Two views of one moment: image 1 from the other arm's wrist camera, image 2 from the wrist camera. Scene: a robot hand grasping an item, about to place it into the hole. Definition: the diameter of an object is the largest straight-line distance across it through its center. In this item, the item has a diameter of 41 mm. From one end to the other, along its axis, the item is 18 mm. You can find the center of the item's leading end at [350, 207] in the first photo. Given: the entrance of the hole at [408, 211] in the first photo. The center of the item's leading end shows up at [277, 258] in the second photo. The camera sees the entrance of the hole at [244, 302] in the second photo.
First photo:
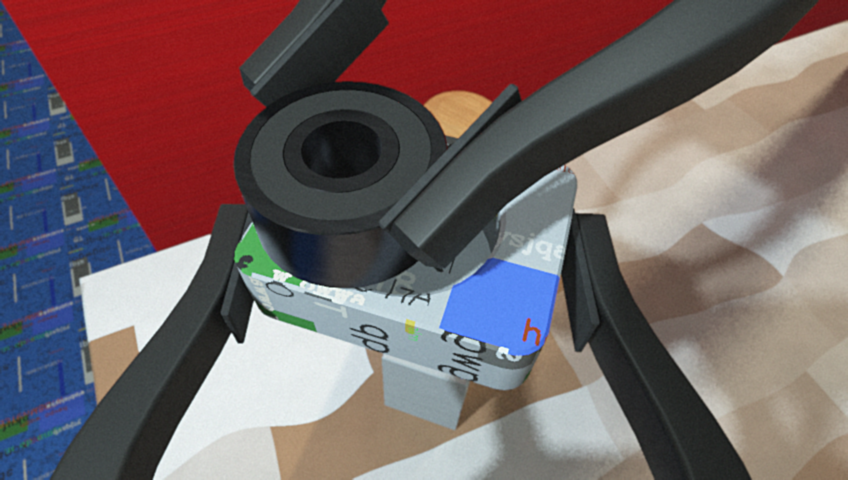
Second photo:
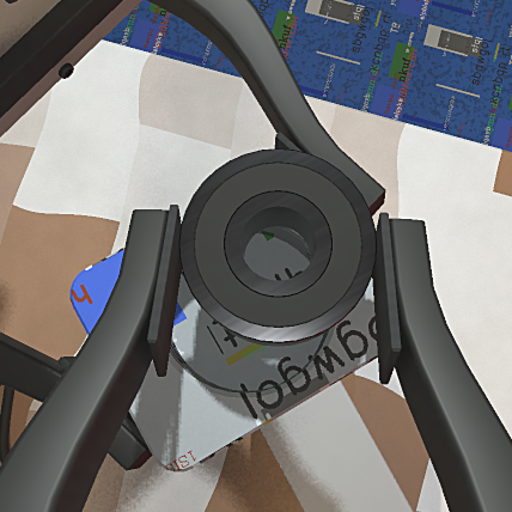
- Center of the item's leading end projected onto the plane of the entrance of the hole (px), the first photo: [351, 214]
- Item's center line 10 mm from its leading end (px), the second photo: [277, 250]
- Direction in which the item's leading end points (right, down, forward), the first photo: [-0.01, 0.58, 0.81]
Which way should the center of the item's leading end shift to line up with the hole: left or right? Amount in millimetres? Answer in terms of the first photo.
Right, 12.7 mm
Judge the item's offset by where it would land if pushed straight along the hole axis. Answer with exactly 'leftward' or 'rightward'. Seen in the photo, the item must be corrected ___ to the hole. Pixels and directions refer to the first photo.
rightward
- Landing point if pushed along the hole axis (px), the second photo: [277, 260]
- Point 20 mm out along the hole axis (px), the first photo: [407, 147]
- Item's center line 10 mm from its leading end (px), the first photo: [345, 177]
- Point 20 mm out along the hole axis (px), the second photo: [240, 292]
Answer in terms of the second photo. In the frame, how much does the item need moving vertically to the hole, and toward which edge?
10.1 mm, toward the bottom edge
